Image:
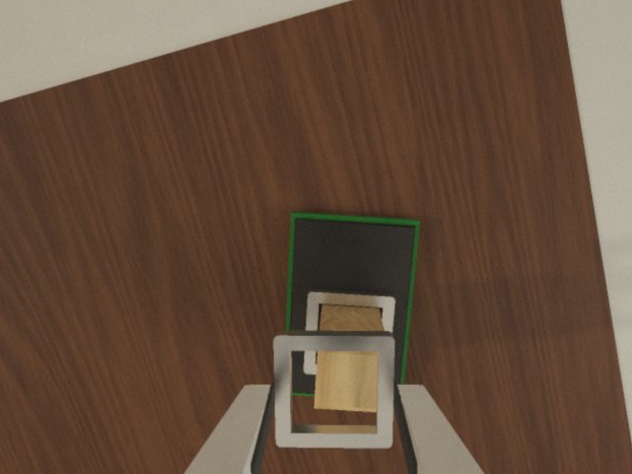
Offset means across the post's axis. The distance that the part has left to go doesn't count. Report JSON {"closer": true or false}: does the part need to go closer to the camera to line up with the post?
{"closer": false}

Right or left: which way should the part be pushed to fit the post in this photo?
It should be pushed to the right.

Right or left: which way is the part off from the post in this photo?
It's off to the left.

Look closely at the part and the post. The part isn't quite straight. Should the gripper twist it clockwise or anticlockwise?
clockwise

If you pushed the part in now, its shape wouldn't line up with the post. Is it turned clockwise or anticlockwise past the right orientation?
It's turned anticlockwise past it.

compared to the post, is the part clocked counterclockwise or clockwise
counterclockwise
